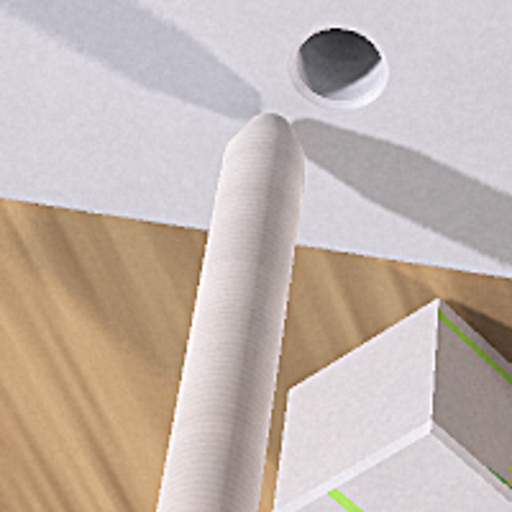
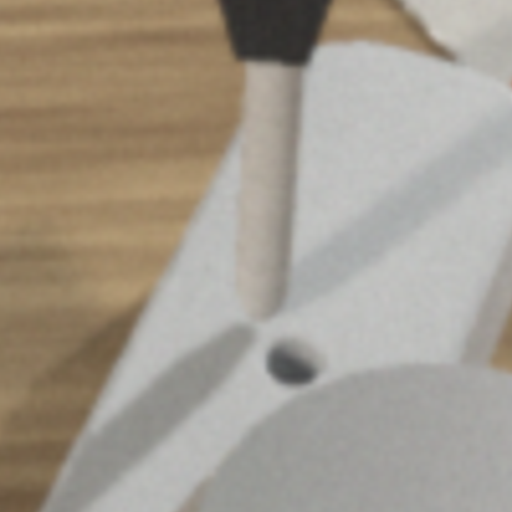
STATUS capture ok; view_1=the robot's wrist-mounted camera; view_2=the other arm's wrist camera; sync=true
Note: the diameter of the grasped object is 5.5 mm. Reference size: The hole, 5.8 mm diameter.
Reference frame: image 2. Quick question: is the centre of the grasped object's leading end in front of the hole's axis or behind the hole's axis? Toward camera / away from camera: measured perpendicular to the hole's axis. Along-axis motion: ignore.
behind
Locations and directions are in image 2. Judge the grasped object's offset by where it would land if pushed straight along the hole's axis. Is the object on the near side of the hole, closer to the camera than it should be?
No
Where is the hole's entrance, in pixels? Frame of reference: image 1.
(338,69)
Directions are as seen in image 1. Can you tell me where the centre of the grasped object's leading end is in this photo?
(270,131)
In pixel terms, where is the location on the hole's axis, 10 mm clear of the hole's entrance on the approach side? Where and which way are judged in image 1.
(327,160)
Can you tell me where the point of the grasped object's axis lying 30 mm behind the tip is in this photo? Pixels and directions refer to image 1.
(217,447)
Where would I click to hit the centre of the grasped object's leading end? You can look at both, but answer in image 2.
(260,309)
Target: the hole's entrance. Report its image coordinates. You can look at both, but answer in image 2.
(294,360)
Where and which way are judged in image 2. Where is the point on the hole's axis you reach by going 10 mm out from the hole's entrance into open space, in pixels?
(299,295)
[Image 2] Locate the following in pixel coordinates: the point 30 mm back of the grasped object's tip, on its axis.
(274,99)
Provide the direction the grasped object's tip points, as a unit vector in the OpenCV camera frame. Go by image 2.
[-0.04, 0.69, 0.72]
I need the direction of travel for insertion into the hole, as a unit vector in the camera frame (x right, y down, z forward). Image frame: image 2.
[-0.04, 0.69, 0.73]
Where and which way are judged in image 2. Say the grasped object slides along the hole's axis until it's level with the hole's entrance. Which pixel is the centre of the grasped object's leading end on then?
(260,318)
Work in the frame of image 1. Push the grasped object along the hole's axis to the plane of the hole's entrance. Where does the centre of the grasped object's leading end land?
(271,119)
